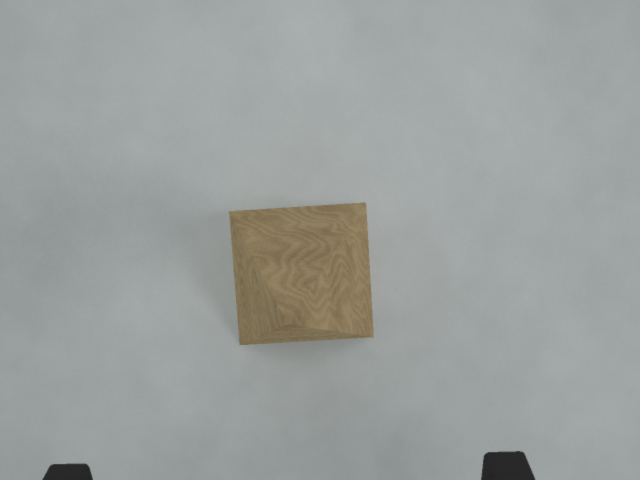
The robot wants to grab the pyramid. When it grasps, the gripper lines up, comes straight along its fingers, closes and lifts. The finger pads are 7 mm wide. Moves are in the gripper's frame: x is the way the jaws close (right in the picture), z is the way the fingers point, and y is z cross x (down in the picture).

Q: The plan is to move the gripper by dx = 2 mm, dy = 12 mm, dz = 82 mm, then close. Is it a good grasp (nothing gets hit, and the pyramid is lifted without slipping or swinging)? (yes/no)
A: yes

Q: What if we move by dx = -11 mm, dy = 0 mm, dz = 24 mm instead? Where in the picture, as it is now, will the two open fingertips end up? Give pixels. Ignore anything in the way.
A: (82, 398) and (406, 388)
